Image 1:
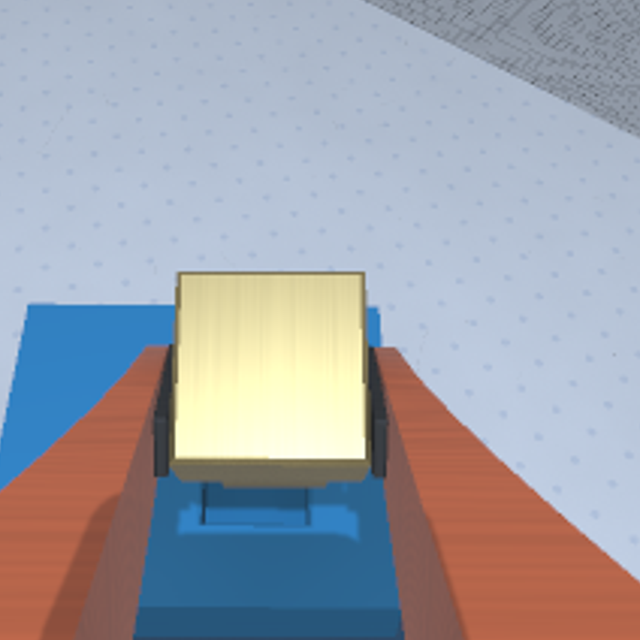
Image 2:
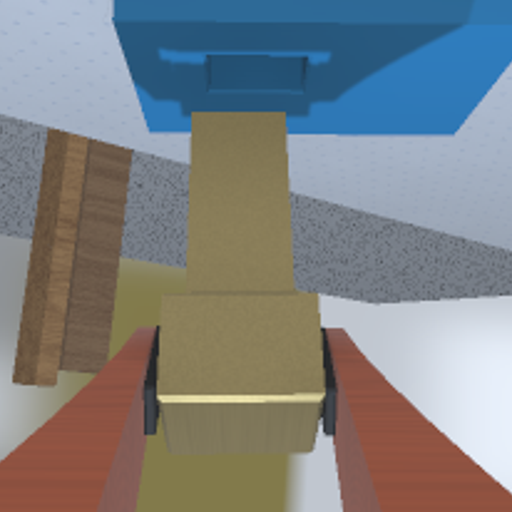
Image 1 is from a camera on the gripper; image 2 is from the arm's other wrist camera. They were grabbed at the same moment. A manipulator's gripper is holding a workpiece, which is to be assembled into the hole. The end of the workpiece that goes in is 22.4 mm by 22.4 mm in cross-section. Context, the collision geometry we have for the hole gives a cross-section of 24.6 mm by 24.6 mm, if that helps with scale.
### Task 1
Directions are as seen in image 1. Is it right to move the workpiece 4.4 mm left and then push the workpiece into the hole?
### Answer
Not yet. Tilt the workpiece's tail end 21.1 deg to the far side, pivoting on its tip. Then make that move, and slide it straight in.
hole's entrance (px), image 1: [255, 473]
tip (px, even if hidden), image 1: [275, 436]
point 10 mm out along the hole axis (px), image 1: [255, 451]
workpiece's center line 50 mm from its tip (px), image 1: [272, 393]
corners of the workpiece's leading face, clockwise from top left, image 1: [231, 391], [319, 392], [320, 482], [229, 482]
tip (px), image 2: [238, 137]
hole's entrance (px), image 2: [256, 75]
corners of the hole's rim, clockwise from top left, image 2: [206, 55], [308, 56], [301, 92], [209, 92]
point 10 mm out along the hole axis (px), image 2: [256, 112]
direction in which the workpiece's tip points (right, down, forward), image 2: [-0.01, -0.82, 0.58]
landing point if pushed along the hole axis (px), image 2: [239, 75]
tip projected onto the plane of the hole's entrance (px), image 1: [274, 472]
